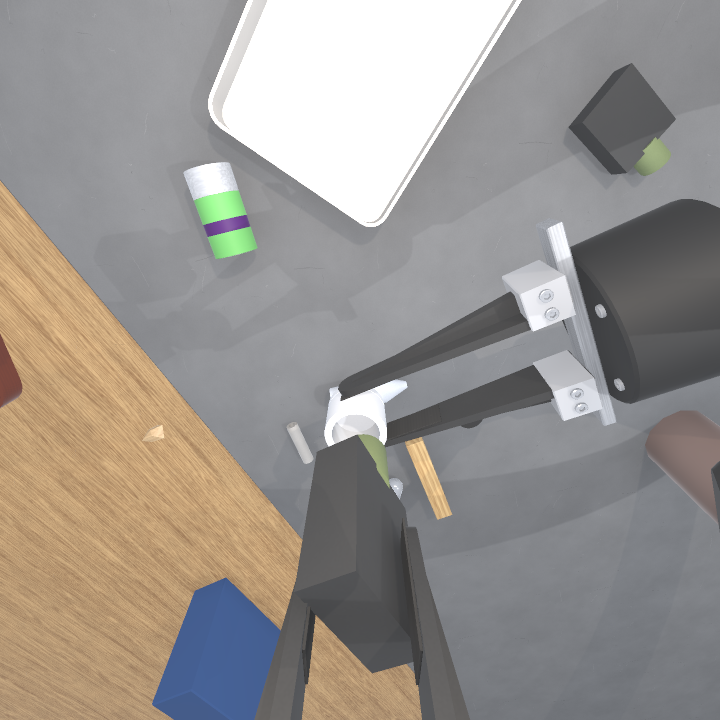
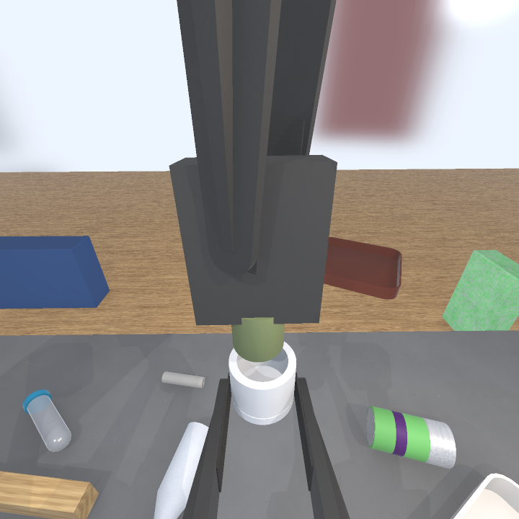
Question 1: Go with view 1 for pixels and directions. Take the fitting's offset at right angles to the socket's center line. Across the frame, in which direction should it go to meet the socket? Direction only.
left
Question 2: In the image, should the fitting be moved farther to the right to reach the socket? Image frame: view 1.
No
